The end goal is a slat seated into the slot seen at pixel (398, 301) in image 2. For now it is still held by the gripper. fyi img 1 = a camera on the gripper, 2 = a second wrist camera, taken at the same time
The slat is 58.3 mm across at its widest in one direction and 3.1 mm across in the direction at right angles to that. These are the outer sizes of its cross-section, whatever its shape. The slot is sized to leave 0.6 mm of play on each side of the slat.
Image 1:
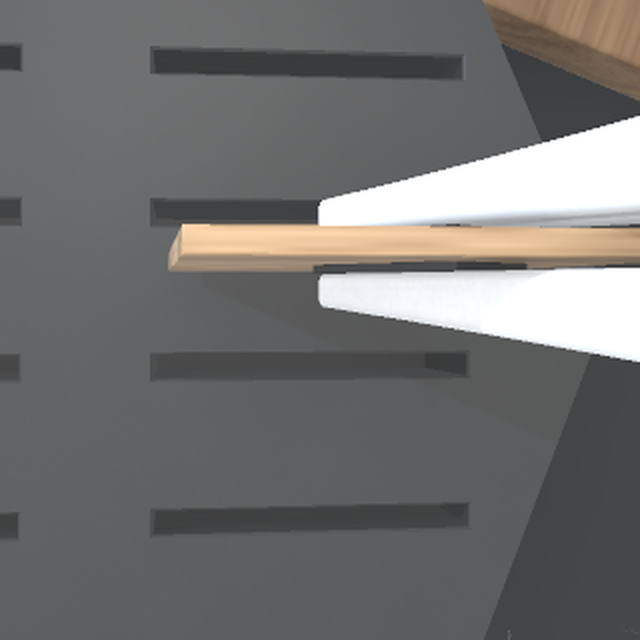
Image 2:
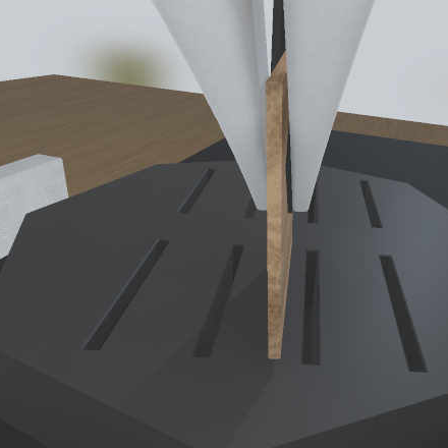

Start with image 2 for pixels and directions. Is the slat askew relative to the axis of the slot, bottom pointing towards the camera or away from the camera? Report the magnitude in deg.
2 deg away

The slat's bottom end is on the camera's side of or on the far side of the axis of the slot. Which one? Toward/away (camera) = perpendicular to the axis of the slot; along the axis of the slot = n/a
Camera's side

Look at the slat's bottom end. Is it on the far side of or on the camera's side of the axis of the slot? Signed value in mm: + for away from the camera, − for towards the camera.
-7.2
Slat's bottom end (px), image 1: [327, 262]
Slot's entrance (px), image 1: [310, 63]
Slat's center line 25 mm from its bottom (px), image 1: [360, 257]
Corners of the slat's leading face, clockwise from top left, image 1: [168, 253], [478, 255], [478, 271], [168, 270]
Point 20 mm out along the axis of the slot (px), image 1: [329, 27]
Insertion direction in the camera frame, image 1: [-0.09, 0.04, 1.00]
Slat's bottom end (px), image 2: [282, 290]
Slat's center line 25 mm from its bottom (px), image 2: [283, 220]
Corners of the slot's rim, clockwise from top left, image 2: [379, 255], [390, 255], [426, 371], [410, 370]
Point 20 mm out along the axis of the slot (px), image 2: [408, 248]
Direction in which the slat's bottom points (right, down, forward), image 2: [-0.04, 0.90, 0.44]
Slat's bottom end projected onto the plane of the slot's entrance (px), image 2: [281, 297]
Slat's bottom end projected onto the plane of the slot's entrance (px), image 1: [324, 263]
